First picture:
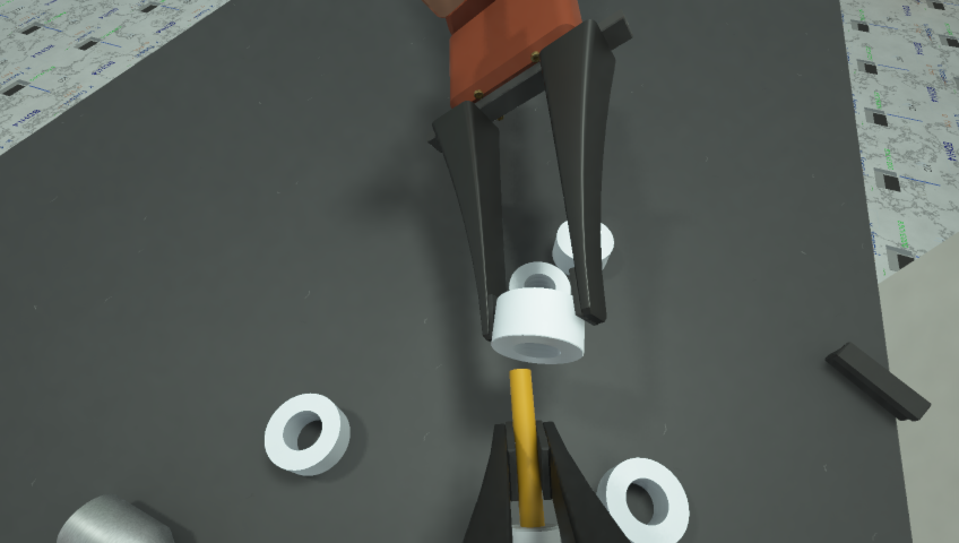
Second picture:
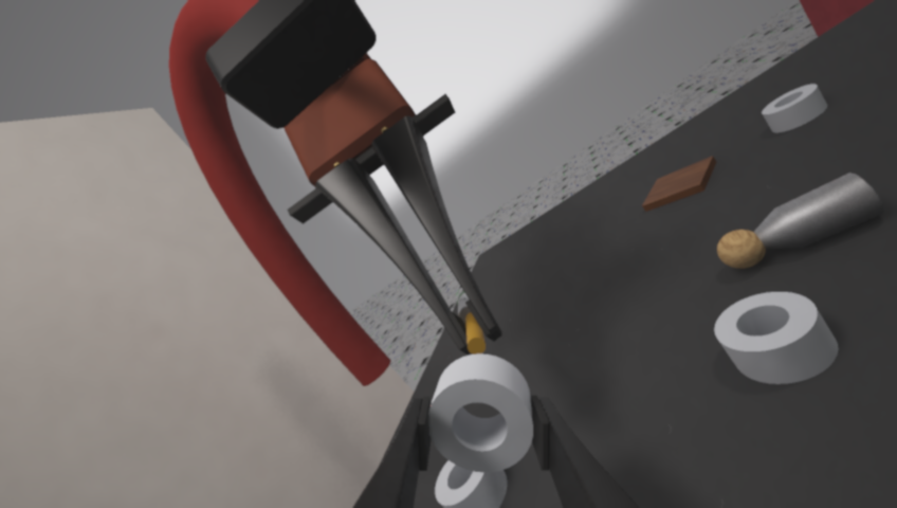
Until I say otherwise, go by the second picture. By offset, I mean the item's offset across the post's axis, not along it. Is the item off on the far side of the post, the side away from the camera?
Yes

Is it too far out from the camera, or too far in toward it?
Too far out from the camera, 16 mm.

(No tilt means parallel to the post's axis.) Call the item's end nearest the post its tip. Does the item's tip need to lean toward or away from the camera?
It needs to lean away from the camera.

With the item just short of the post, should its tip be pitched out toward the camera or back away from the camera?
Back away from the camera

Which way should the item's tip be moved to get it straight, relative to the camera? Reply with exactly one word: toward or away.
away

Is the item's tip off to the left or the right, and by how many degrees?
The right, 8.1°

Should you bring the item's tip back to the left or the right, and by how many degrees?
The left, 8.1°

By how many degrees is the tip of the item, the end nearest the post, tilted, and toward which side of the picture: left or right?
8.1° to the right
